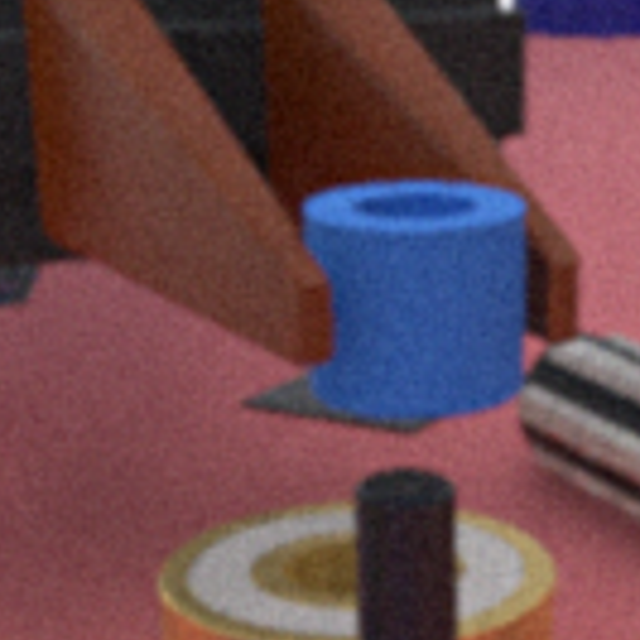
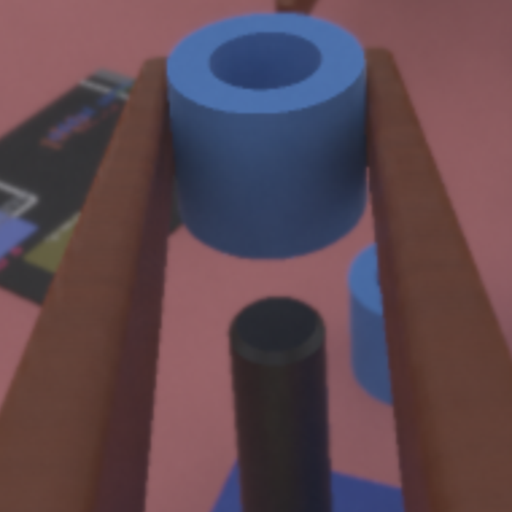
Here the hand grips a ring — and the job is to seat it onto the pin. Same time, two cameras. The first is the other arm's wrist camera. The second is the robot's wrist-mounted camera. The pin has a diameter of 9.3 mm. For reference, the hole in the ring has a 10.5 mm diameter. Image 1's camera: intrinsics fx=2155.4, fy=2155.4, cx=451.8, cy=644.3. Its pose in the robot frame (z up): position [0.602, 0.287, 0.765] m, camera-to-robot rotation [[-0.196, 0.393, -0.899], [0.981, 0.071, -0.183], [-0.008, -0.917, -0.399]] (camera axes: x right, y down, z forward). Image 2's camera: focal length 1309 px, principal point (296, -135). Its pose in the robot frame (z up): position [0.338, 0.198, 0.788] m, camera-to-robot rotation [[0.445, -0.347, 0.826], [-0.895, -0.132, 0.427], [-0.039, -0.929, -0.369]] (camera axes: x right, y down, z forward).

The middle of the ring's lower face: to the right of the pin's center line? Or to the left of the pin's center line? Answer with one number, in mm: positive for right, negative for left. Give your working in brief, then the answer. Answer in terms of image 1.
Leading end at (417, 388), pin at (405, 481)
Gap along the axis ≈ 10.1 mm
Pushed straight on, it lands at (419, 500)
Its miss has a component of 13.9 px right
Scale that way ≈ 11.36 px/mm
Offset = 13.9 / 11.36 = 1.2 mm
So: 1.2

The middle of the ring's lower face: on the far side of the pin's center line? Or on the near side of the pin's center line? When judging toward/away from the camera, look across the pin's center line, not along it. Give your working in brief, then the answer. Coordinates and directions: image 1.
Image 1: leading end at (417, 388), pin at (405, 481)
Image 2: leading end at (273, 201), pin at (276, 323)
Let g be the gap along the axis, d the offset away from image 1's camera, and s the offset to the right in image 1
s ≈ 1.2 mm
In image 1 it looks 7.8 mm out along the axis: 0.94 g + 0.33 d = 7.8
In image 2 it looks 11.1 mm out along the axis: 0.76 g - 0.63 d + 0.19 s = 11.1
Solving: g = 10.1 mm, d = -5.1 mm
So: Near side

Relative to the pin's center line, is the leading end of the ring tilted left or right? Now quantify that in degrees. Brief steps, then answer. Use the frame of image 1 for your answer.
Leading end at (417, 388)
10 mm back along its center line: (416, 272)
If it were straight, that would be at (416, 272)
The difference has a component of 0.0 px left
At about 12.02 px/mm, that's 0.0 / 12.02 = 0.0 mm
Its upper end leans asin(0.0 / 10) = 0° that way
So: 0°

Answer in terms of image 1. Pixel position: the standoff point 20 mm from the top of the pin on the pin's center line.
(401, 259)

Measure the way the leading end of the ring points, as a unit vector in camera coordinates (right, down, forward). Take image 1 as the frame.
[0.01, 0.92, 0.40]

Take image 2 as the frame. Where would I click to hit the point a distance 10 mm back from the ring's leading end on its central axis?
(268, 111)

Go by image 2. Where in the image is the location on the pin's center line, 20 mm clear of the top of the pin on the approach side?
(266, 144)

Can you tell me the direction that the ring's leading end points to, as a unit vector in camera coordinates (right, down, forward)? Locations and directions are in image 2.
[0.04, 0.93, 0.37]

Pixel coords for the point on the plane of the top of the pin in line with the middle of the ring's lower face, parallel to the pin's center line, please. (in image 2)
(277, 286)

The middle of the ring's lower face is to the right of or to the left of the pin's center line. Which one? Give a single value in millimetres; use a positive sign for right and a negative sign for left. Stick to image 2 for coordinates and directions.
0.3
